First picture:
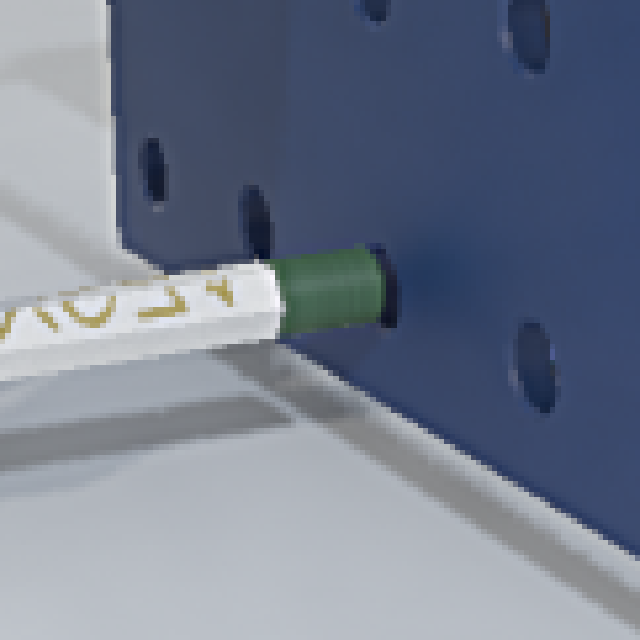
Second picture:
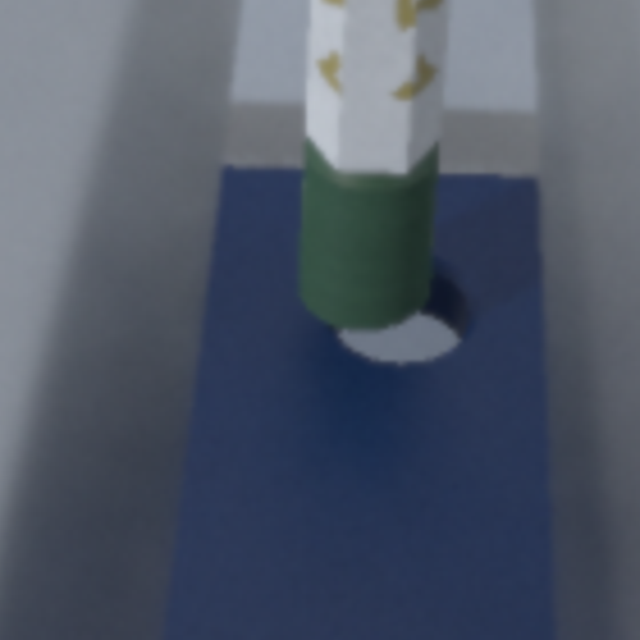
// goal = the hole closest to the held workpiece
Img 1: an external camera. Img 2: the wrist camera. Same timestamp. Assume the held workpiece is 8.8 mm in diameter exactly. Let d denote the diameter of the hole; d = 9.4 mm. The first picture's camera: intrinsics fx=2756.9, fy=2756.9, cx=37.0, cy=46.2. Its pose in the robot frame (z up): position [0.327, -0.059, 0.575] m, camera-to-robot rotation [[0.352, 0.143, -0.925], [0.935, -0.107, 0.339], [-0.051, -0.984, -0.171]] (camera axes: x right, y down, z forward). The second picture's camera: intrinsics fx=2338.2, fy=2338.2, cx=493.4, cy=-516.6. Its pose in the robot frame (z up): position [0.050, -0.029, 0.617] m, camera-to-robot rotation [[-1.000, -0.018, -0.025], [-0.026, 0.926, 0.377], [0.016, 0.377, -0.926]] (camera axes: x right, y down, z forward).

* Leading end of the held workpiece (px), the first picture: (373, 283)
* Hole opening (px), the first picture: (378, 288)
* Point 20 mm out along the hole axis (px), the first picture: (217, 312)
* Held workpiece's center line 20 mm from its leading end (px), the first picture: (210, 308)
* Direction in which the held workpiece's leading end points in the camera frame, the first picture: [0.95, -0.11, 0.30]
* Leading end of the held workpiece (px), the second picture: (363, 296)
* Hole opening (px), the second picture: (401, 304)
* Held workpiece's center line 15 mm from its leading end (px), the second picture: (374, 109)
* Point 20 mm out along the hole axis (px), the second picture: (413, 57)
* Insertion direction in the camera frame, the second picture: [-0.05, 0.93, 0.38]
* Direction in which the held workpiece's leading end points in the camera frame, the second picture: [-0.07, 0.93, 0.36]
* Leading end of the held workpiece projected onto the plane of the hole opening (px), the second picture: (362, 318)
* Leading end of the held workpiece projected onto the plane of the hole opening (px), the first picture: (388, 281)
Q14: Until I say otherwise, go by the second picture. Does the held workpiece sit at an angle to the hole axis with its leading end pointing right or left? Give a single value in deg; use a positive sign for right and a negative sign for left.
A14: -1
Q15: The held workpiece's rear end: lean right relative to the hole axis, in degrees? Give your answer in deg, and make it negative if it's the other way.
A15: 1
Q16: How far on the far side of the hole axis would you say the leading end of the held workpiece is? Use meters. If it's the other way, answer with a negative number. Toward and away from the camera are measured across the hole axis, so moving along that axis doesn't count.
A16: -0.0015
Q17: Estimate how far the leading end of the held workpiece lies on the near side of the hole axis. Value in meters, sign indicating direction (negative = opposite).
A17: 0.0015
